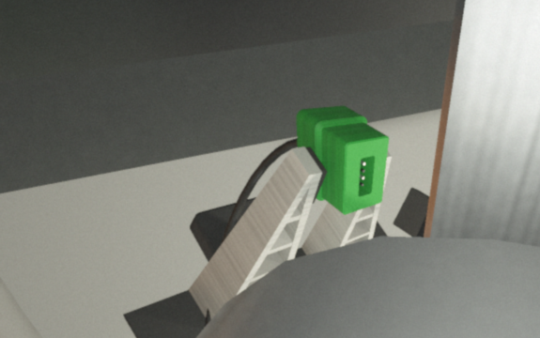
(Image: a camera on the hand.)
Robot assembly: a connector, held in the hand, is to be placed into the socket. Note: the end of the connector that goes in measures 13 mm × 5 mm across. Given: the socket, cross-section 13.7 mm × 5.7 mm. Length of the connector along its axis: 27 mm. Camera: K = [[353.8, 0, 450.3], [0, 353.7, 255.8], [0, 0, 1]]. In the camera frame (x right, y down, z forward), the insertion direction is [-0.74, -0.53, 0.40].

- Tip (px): (405, 206)
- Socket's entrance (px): (366, 176)
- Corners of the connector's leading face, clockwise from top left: (411, 186), (418, 189), (400, 225), (391, 223)
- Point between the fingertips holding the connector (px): (460, 237)
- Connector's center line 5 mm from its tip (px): (417, 214)
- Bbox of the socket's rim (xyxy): [358, 155, 375, 197]
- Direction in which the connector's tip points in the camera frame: [-0.78, -0.51, 0.36]
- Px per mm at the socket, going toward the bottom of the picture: 3.1
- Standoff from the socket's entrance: 15.9 mm
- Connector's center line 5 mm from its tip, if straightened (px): (416, 214)
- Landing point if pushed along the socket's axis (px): (372, 183)
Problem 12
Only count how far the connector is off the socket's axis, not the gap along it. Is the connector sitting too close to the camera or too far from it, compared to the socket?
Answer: Too far
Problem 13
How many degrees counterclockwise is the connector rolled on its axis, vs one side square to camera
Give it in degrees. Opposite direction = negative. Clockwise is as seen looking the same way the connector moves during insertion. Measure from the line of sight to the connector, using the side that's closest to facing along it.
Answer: 8
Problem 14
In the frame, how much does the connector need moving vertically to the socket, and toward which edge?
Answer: 0.8 mm, toward the top edge
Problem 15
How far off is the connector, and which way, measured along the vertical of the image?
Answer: 0.8 mm toward the bottom
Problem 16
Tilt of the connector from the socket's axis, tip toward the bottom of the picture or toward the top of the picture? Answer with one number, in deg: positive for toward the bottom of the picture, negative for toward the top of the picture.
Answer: 2
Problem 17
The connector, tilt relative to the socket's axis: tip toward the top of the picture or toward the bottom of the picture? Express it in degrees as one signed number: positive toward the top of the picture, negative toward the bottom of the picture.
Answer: -2
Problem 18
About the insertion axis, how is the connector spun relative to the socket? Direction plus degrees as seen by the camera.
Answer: CW 30°
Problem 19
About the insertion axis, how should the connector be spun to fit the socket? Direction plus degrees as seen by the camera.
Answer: CCW 30°
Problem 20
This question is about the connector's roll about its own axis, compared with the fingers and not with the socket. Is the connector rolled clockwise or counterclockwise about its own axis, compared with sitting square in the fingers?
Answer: Clockwise
